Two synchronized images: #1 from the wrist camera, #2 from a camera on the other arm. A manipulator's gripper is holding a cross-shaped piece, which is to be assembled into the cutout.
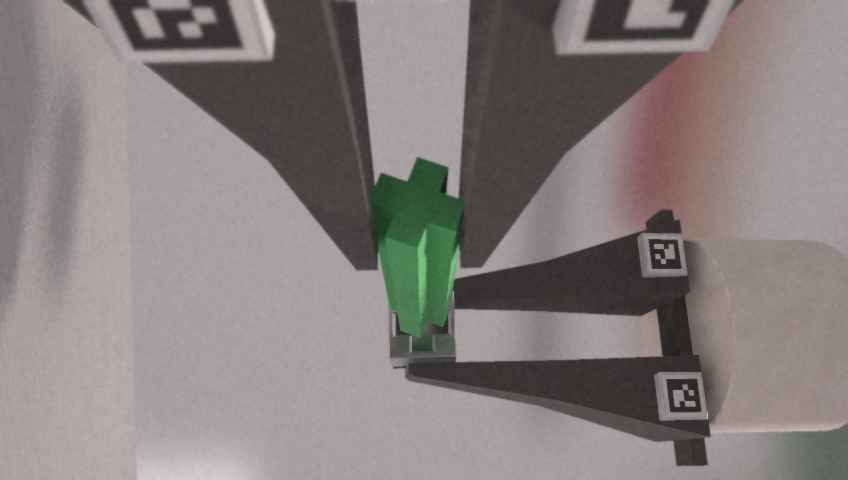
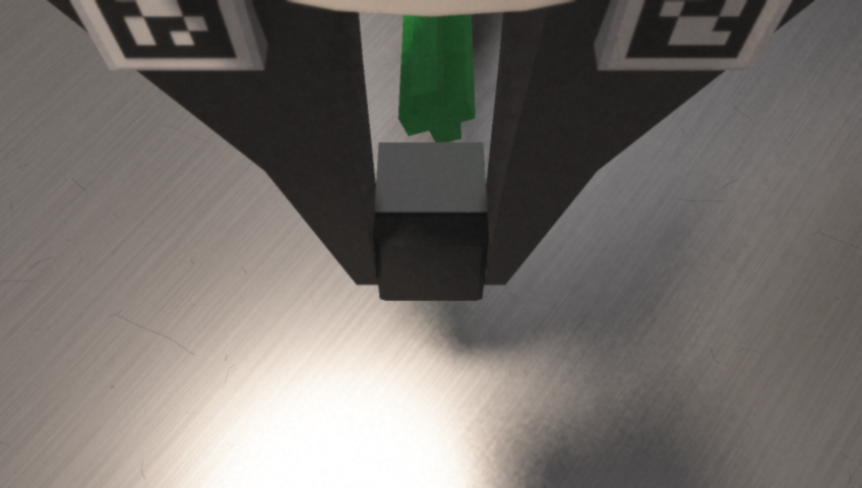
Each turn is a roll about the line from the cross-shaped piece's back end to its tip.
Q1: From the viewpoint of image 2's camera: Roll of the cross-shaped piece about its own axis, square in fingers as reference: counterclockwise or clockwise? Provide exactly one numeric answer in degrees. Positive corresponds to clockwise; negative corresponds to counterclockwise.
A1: -21
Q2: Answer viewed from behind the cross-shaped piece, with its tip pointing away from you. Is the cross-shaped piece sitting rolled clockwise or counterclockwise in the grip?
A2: clockwise
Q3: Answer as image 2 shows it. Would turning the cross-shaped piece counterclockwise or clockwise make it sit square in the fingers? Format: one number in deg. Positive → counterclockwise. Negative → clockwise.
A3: -21
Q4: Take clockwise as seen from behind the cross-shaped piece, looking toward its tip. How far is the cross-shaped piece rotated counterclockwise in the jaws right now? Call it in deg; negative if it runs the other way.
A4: -21
